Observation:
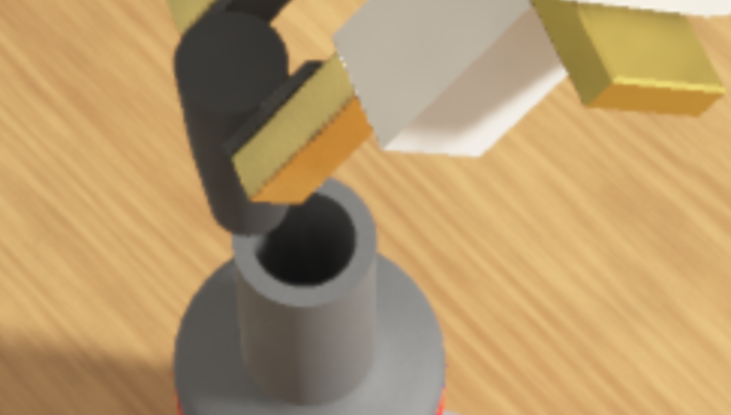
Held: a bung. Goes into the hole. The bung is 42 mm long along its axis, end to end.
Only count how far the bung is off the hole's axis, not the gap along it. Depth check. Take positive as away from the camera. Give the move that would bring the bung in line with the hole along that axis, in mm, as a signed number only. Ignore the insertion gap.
-2
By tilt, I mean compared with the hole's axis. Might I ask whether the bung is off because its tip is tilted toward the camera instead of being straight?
Yes
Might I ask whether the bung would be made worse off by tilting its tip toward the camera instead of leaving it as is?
Yes
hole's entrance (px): [304, 238]
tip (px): [249, 201]
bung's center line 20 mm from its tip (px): [240, 137]
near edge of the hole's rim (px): [307, 287]
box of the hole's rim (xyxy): [252, 191, 356, 287]
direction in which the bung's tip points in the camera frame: [0.08, 0.51, 0.86]
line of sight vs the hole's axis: 23°
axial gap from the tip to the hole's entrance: 11 mm
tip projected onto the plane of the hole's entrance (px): [251, 229]
